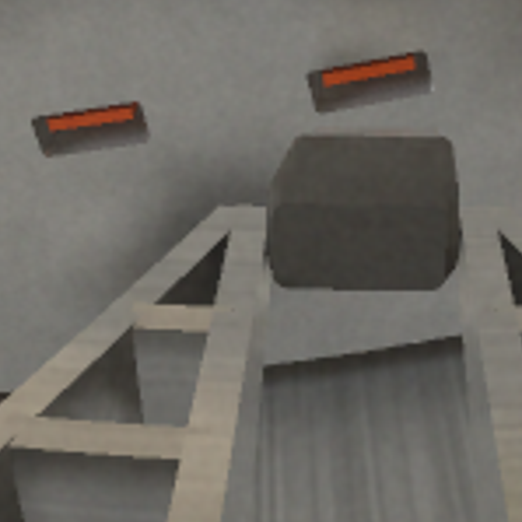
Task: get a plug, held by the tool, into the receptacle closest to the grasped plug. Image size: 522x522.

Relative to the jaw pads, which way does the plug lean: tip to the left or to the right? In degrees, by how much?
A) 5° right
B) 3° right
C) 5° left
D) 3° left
B
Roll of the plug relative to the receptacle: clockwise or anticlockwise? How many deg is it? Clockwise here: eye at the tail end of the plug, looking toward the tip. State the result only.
12° clockwise
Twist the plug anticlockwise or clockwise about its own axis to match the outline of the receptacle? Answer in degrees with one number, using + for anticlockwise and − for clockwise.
12
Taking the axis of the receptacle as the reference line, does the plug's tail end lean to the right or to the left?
left
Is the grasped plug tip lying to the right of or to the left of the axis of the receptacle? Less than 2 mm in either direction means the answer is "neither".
neither
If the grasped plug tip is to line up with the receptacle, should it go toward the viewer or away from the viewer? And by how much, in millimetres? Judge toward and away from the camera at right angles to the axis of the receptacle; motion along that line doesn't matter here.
2.8 mm toward
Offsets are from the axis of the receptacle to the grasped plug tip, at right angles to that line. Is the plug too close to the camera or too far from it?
Too far
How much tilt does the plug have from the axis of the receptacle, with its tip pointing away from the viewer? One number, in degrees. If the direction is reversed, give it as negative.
19
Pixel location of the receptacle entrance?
(370, 82)
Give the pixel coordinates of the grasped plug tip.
(376, 149)
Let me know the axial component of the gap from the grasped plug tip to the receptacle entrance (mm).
8.9
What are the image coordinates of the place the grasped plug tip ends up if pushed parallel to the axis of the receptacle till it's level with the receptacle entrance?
(376, 106)
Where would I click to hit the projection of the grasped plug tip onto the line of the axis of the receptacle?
(370, 124)
